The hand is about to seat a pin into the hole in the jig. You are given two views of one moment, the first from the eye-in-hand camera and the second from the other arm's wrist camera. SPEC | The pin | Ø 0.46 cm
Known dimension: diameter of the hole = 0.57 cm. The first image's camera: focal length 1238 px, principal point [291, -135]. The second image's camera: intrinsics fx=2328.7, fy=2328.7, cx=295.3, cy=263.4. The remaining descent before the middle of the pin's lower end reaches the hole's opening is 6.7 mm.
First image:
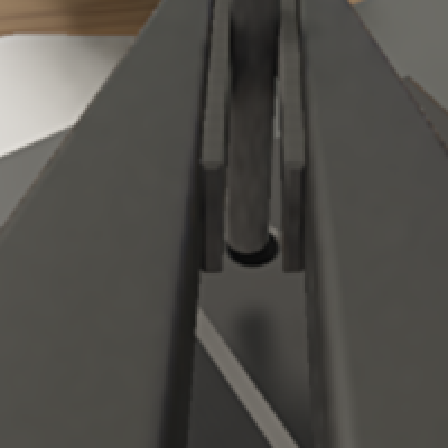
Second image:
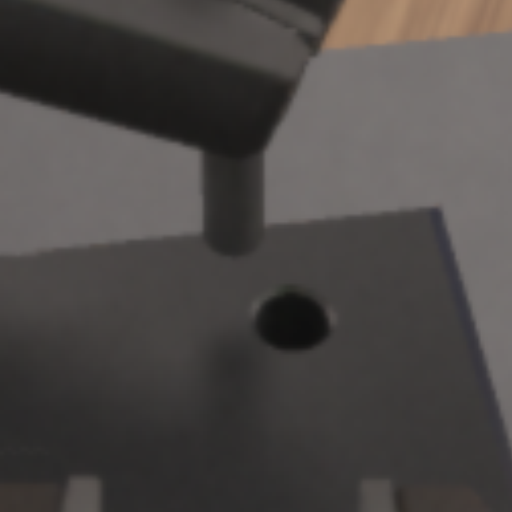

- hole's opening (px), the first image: [253, 244]
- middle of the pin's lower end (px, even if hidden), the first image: [247, 239]
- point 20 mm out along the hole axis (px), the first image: [246, 113]
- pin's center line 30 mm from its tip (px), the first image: [255, 21]
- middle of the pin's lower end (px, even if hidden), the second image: [234, 236]
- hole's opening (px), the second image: [292, 318]
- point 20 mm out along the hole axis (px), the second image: [303, 139]
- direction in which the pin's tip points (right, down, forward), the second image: [-0.01, 0.59, 0.81]
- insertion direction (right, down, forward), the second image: [-0.04, 0.64, 0.77]
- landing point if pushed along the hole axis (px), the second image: [232, 293]
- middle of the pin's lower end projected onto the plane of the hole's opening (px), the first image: [249, 281]
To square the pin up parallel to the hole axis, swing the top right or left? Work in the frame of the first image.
left
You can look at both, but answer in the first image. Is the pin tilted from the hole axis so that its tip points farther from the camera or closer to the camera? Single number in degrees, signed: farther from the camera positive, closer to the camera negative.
+1
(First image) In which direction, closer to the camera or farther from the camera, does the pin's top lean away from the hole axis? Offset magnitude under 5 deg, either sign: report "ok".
ok
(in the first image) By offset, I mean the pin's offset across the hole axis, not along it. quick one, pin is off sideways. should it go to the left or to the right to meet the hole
to the right
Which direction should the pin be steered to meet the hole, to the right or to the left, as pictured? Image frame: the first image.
It should be steered to the right.
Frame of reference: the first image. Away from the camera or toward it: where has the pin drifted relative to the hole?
Toward it
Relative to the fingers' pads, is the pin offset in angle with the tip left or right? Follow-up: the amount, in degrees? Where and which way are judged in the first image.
left, 2 deg
